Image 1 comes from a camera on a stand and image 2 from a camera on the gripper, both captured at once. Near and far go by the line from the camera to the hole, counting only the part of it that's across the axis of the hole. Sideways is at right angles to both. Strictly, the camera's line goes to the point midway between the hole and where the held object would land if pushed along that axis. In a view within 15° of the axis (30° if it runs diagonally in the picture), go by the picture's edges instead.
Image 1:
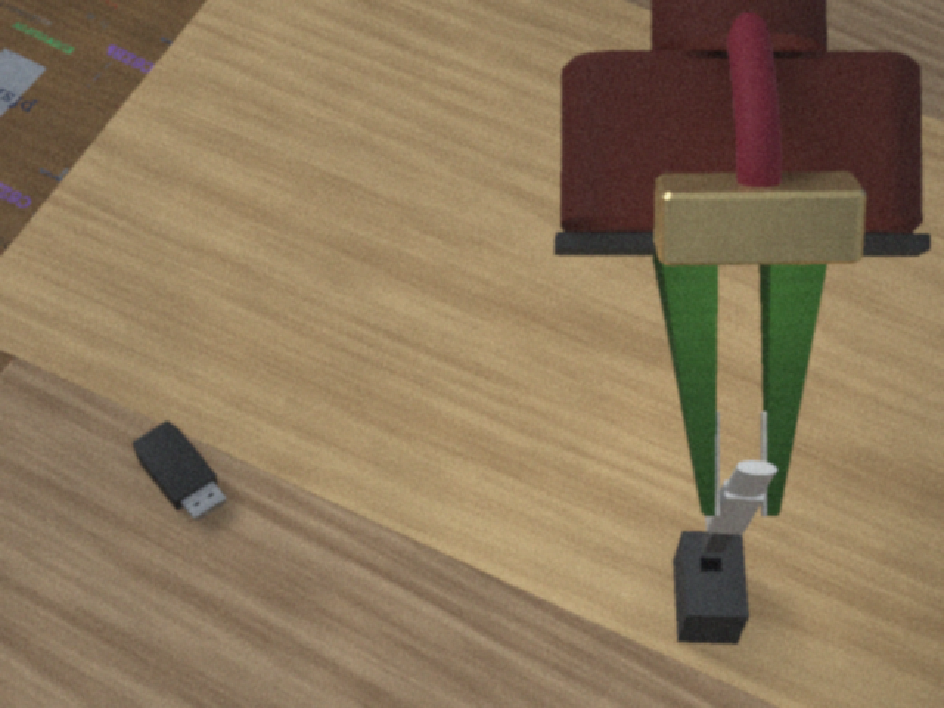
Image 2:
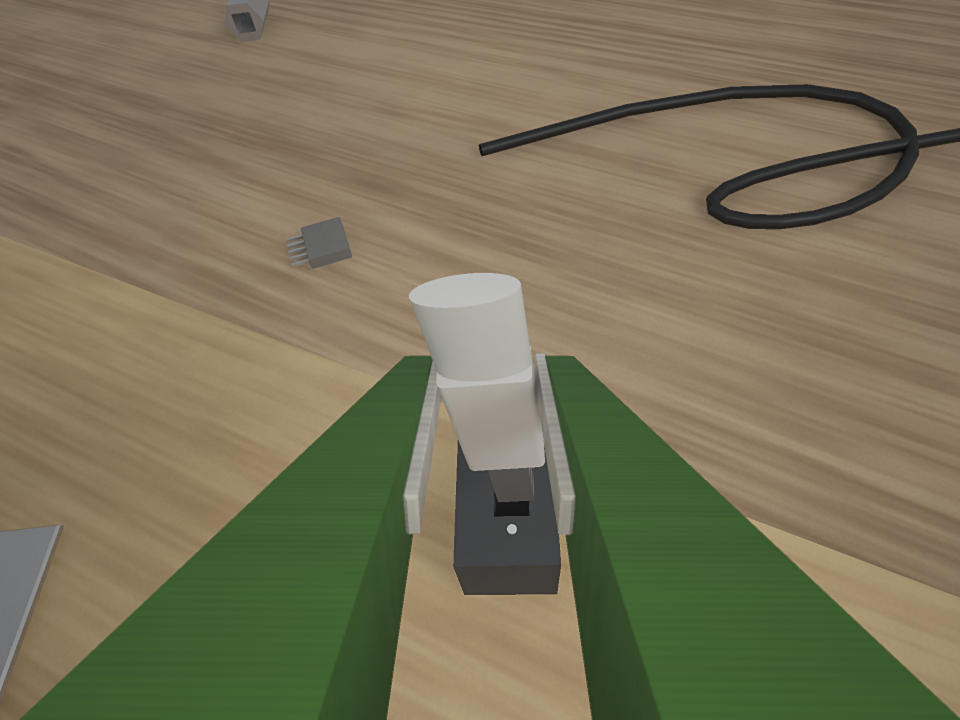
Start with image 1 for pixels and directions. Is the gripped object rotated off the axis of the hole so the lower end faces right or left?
Left

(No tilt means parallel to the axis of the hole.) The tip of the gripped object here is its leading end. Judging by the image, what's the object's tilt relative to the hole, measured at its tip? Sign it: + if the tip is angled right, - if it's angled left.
-5°

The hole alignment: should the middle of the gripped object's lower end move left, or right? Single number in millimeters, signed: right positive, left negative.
+2

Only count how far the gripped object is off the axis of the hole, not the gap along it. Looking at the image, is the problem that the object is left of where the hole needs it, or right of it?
It's left of it.

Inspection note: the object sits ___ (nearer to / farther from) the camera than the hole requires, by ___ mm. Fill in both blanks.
Farther from, 1 mm

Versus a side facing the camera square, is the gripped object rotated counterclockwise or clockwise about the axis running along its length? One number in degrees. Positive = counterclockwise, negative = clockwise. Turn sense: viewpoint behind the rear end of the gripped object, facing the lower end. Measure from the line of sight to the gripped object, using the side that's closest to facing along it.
+29

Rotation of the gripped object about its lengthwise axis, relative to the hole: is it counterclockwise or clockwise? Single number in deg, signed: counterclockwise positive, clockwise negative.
0
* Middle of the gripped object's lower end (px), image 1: (712, 546)
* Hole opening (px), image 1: (711, 564)
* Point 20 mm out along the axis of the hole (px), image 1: (720, 538)
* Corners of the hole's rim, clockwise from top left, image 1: (700, 557), (721, 558), (722, 571), (701, 571)
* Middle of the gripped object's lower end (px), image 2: (516, 490)
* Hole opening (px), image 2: (511, 503)
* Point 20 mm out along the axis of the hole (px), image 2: (508, 462)
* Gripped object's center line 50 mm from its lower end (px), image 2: (474, 331)
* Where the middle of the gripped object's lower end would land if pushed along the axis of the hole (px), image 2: (517, 510)
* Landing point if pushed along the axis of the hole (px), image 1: (707, 560)

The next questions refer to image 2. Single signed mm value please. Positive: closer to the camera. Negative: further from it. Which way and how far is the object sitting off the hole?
2
